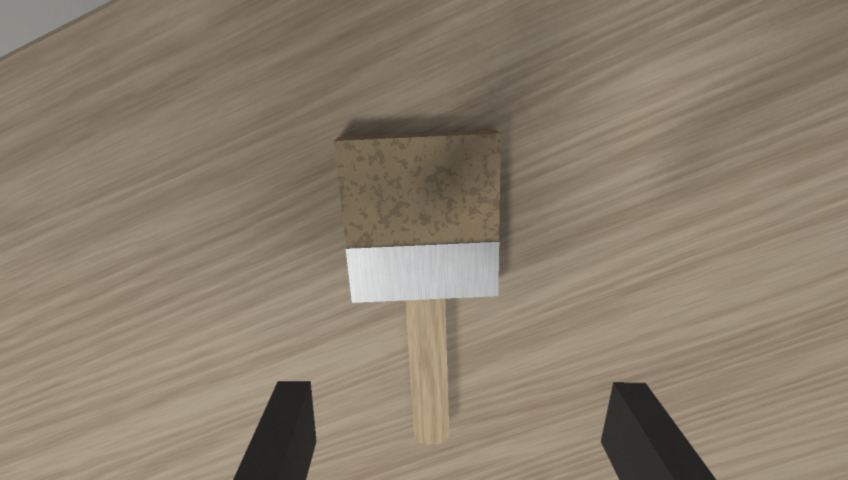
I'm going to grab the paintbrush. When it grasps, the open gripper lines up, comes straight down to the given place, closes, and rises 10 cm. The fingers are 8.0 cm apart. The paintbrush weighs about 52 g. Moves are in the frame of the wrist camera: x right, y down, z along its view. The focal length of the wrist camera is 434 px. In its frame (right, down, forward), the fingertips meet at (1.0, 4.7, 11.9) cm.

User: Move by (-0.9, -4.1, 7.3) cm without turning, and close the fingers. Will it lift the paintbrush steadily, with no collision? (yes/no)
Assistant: yes

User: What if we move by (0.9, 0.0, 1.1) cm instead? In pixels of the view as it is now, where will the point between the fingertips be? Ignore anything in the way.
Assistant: (486, 395)

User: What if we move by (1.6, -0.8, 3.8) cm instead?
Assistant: (497, 345)
